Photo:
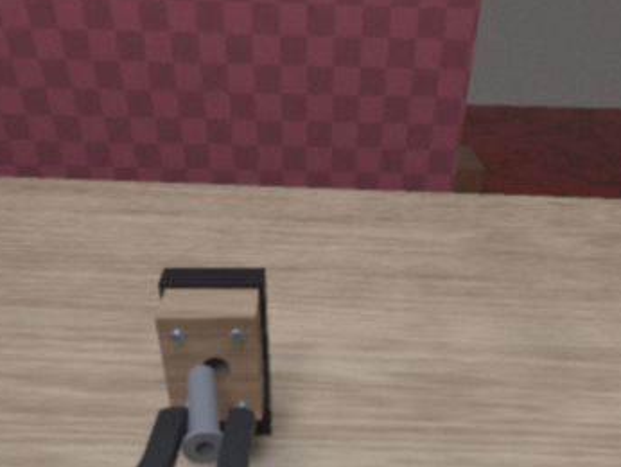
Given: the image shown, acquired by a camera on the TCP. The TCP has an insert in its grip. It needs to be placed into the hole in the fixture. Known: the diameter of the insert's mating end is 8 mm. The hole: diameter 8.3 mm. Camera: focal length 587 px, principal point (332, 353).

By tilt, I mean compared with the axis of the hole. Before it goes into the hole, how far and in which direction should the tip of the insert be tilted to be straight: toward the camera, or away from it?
2° toward the camera
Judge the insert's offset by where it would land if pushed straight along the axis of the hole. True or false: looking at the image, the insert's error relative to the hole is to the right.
False
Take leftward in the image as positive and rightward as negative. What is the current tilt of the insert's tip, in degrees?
8°
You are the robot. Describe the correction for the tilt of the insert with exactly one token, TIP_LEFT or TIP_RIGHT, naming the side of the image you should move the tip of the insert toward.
TIP_RIGHT
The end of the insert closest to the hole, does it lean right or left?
It leans left.
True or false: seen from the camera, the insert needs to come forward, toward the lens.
True
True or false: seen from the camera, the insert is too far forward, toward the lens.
False
